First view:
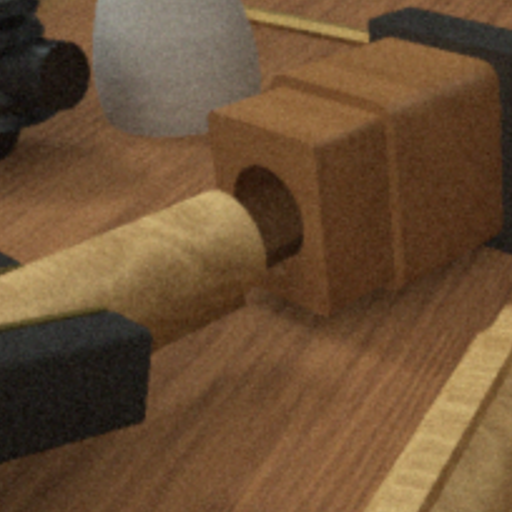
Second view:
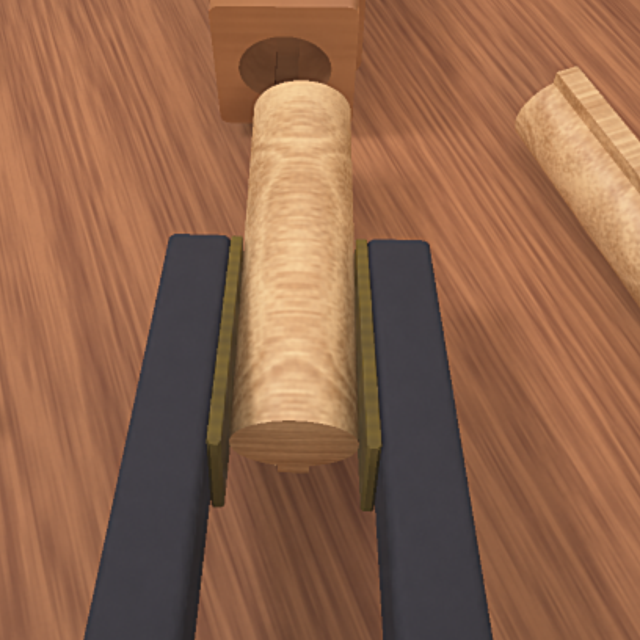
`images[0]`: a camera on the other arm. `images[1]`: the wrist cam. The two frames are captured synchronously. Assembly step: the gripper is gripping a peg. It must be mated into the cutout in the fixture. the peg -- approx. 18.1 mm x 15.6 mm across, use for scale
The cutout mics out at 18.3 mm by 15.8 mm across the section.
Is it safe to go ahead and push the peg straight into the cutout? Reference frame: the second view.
Not yet. Shift the peg 3.1 mm left. Then push it straight in.
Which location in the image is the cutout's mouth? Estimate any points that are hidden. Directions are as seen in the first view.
[268, 213]
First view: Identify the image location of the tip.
[229, 240]
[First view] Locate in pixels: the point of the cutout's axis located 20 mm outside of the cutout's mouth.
[157, 262]
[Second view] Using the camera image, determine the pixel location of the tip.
[302, 113]
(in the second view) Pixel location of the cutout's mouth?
[285, 69]
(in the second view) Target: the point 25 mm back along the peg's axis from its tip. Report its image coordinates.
[298, 248]
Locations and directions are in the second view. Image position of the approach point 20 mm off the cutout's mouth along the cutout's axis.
[280, 164]
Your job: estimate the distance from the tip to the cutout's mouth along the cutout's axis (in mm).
9.9 mm
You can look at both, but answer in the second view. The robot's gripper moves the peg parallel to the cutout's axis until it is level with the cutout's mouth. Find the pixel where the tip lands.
[303, 68]
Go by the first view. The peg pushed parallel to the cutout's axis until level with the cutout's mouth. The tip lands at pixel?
[282, 217]
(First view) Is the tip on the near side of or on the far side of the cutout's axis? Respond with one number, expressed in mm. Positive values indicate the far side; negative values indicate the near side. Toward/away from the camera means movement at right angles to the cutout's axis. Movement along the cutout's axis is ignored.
-2.8
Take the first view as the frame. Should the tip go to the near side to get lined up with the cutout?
no
